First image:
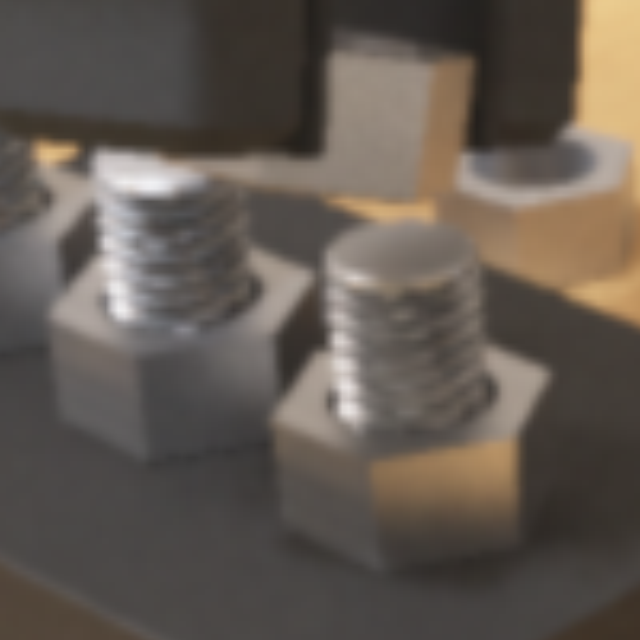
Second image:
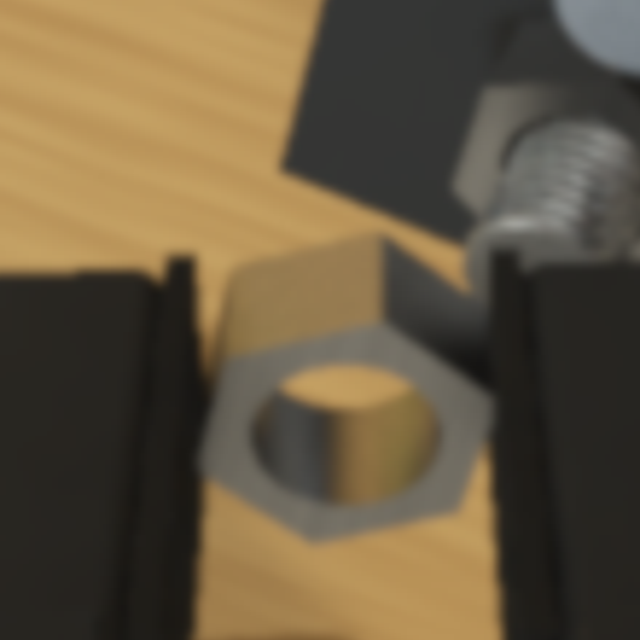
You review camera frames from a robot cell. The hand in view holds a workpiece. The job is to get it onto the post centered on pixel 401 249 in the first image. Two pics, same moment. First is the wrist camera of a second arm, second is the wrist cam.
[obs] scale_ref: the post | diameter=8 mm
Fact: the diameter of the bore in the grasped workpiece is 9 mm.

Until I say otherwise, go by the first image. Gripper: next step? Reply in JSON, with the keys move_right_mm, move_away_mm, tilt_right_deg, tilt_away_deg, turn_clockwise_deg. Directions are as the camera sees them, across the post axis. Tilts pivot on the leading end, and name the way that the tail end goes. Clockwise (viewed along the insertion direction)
{"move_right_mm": 4.3, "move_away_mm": 6.0, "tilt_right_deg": -12, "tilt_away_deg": -17, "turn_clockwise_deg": 0}

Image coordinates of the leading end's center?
(307, 178)

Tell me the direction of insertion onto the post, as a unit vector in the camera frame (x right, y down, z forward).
[-0.01, 0.86, 0.51]

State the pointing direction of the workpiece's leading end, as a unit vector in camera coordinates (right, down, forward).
[-0.16, 0.97, 0.20]

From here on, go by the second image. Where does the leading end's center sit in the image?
(345, 340)

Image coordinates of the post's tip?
(533, 284)

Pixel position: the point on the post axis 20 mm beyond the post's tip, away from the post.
(397, 561)

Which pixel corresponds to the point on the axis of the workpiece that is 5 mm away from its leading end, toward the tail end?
(345, 410)

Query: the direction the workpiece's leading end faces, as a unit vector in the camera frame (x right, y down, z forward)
[-0.01, -0.60, 0.80]

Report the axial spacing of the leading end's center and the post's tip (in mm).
7

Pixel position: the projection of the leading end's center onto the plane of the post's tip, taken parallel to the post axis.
(394, 253)

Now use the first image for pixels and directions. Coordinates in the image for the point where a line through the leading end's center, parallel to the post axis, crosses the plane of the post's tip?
(320, 307)
